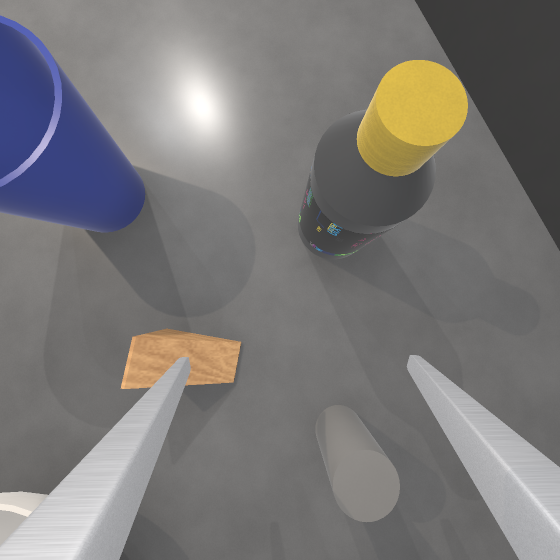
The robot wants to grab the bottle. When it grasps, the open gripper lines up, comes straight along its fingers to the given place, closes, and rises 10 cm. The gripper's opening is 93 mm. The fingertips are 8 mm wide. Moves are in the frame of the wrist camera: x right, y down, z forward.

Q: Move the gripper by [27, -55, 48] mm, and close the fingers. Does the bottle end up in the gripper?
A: No
